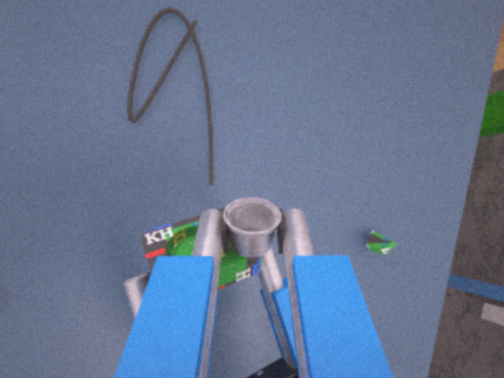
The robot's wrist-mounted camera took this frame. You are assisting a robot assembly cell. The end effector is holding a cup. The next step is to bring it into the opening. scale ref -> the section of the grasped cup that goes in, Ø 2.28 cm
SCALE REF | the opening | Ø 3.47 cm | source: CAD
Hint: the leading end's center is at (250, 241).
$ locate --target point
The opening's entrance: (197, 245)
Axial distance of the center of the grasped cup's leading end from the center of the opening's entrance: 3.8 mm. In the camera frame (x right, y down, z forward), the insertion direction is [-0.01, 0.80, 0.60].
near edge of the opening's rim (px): (196, 269)
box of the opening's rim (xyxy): [165, 225, 228, 269]
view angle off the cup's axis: 46°
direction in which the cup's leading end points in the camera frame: [-0.05, 0.80, 0.60]
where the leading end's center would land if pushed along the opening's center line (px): (250, 246)
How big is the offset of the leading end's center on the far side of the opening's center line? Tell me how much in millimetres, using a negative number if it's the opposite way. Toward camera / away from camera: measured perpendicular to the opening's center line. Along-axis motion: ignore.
-5
